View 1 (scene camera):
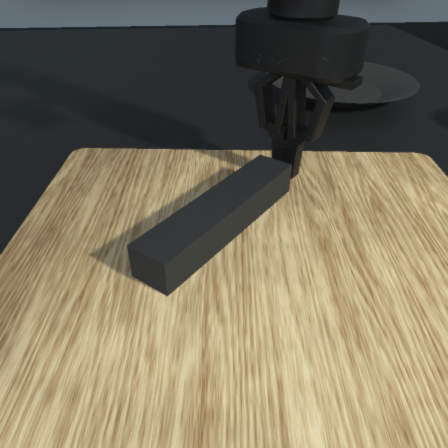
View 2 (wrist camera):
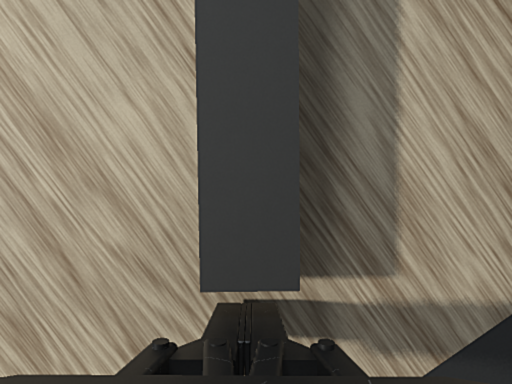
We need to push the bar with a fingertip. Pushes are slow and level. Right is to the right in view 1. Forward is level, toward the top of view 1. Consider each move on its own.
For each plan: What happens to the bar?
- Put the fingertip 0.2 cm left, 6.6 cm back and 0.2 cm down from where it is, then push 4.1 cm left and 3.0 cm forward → It slides, and turns counterclockwise by about 25° (seen from above).
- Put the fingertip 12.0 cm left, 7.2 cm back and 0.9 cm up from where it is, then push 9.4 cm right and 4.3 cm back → It slides, and turns counterclockwise by about 50° (seen from above).
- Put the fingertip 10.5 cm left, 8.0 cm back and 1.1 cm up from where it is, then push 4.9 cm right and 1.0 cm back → It slides, and turns counterclockwise by about 20° (seen from above).
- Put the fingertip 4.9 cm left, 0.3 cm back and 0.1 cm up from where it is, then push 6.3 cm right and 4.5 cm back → It slides, and turns clockwise by about 35° (seen from above).
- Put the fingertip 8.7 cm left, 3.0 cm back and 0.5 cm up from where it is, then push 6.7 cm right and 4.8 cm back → It slides, and turns clockwise by about 40° (seen from above).
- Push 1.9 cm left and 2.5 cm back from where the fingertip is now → It slides along with almost no turn.
